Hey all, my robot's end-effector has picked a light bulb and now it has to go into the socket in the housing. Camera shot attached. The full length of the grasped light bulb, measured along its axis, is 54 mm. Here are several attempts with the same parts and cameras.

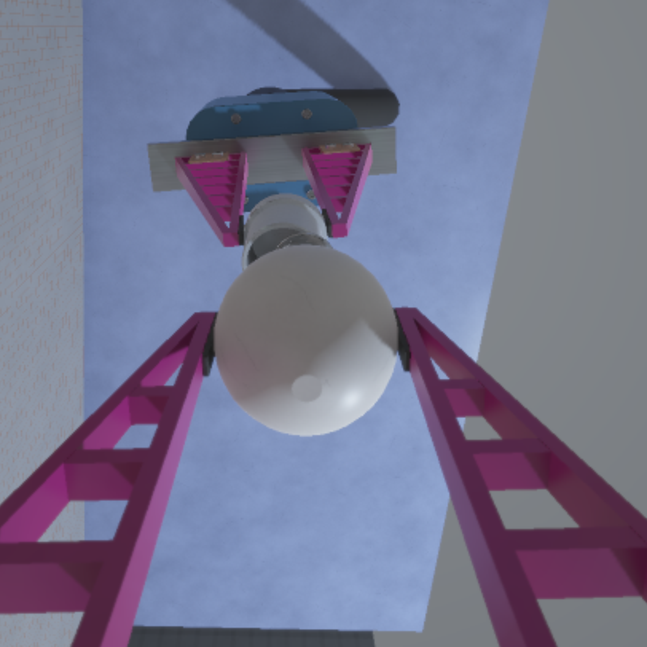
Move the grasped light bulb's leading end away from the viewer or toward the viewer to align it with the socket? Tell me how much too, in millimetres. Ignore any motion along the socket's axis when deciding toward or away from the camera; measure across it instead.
away, 0.5 mm

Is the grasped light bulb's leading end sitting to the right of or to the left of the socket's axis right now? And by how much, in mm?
right, 5.4 mm

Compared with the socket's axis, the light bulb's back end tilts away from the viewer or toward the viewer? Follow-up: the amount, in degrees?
0.0°

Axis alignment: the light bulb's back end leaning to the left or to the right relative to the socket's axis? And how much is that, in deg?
0.0°
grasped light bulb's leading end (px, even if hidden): [304, 262]
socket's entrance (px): [283, 263]
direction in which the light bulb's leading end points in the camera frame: [-0.01, -0.23, 0.97]
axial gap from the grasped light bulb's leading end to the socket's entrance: 0.7 mm

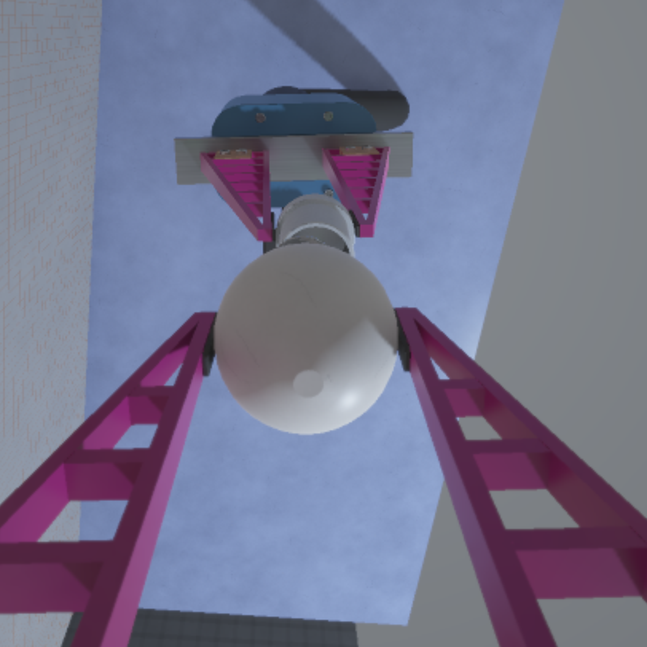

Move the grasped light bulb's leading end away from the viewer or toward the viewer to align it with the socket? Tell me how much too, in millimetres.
away, 2.4 mm

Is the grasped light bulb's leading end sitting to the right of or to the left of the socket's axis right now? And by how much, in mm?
left, 3.6 mm

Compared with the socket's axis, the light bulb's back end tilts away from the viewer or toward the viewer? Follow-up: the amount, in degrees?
toward, 2.2°

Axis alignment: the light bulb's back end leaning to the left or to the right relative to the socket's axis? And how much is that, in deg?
right, 1.4°
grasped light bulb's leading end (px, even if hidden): [302, 266]
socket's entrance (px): [316, 259]
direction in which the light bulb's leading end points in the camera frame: [-0.03, -0.20, 0.98]
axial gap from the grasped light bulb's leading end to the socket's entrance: 10.8 mm

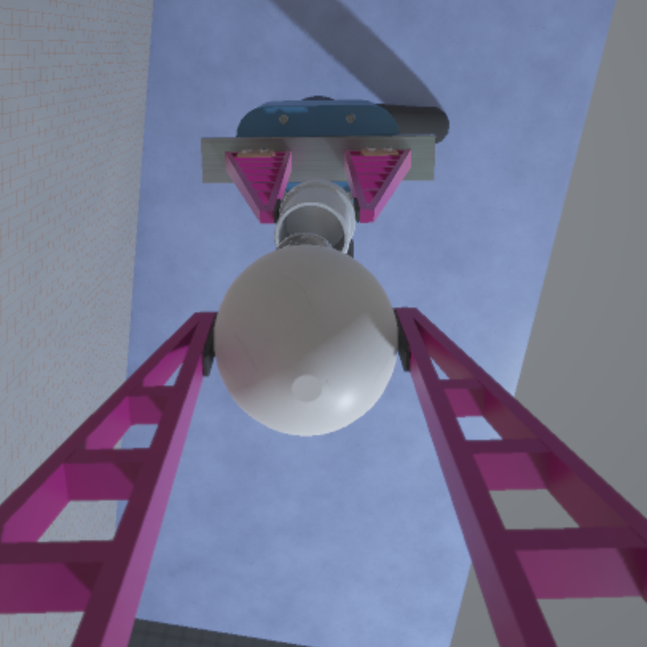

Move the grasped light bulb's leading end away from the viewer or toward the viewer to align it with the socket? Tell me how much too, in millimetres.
toward, 2.0 mm

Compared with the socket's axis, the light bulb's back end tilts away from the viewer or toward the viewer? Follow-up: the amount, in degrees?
away, 0.5°

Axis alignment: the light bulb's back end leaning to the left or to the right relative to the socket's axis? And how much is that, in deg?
right, 6.2°
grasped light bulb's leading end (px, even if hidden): [304, 262]
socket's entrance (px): [311, 237]
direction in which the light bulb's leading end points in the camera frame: [-0.01, -0.23, 0.97]
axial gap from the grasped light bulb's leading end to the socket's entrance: 15.3 mm

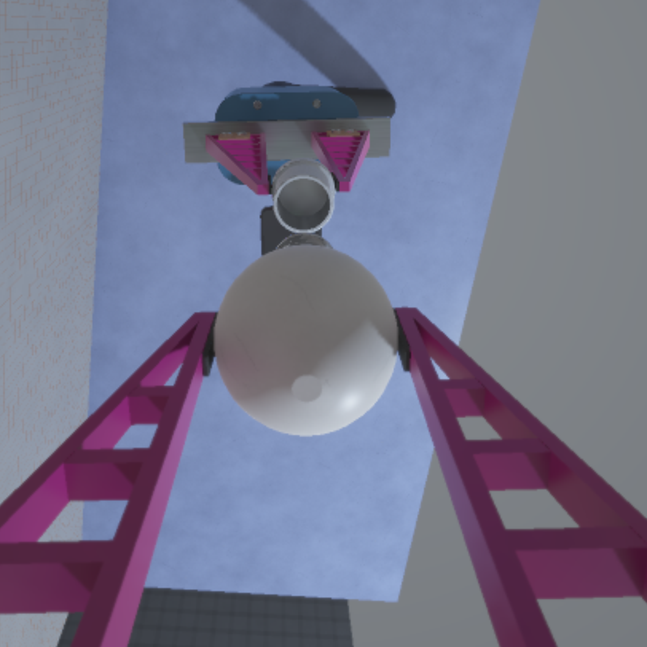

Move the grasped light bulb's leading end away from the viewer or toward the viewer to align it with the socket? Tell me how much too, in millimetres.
0.0 mm

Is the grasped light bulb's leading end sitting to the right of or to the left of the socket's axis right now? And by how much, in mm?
0.0 mm

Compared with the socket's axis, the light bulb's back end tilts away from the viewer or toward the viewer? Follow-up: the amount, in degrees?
0.0°

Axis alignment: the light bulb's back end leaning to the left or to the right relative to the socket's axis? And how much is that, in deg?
0.0°
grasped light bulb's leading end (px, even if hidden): [304, 262]
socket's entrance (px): [303, 204]
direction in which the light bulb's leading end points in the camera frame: [-0.01, -0.23, 0.97]
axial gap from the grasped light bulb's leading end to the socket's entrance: 54.8 mm

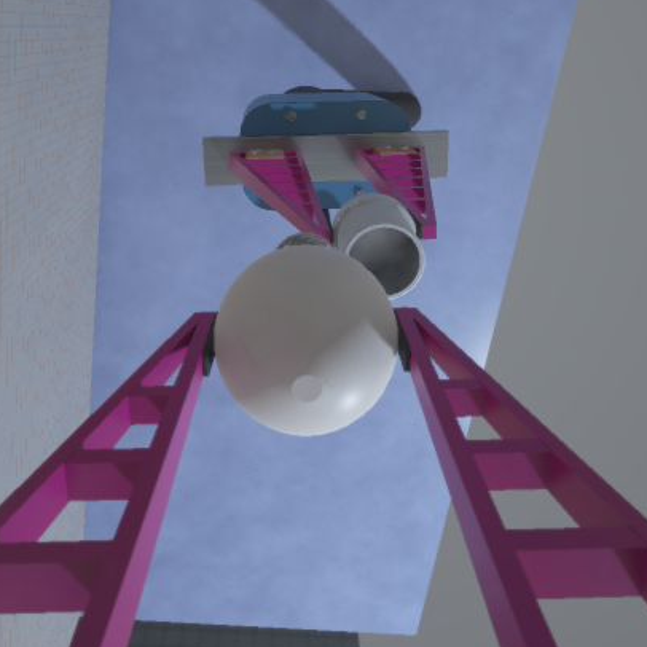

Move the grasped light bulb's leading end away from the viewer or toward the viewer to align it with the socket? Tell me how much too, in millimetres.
away, 4.5 mm

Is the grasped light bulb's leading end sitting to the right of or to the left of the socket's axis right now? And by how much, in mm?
left, 19.5 mm

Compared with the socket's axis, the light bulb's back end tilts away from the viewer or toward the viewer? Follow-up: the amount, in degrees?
0.0°

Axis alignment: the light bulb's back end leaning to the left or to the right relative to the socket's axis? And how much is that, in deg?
0.0°
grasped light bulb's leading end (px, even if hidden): [304, 262]
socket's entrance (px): [383, 262]
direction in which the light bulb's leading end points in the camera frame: [-0.01, -0.23, 0.97]
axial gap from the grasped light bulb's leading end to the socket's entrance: 0.9 mm

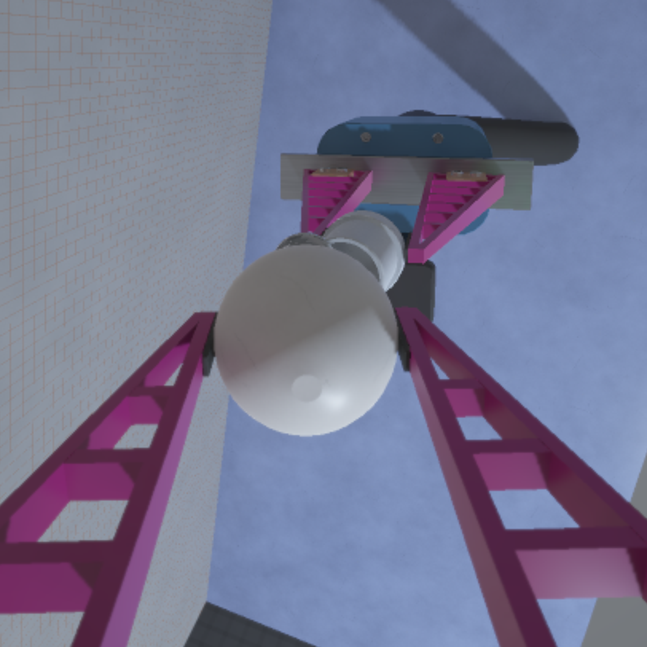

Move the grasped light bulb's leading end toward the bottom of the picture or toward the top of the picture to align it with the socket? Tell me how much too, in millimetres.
down, 3.8 mm

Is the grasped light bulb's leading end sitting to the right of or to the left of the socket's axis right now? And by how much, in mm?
left, 9.4 mm

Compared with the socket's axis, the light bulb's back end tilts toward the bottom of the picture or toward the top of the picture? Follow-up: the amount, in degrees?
down, 2.8°

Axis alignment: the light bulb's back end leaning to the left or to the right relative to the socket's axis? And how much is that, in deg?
right, 19.2°
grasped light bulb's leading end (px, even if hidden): [304, 262]
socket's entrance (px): [343, 277]
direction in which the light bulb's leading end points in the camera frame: [-0.01, -0.23, 0.97]
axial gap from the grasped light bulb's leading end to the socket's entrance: 2.7 mm
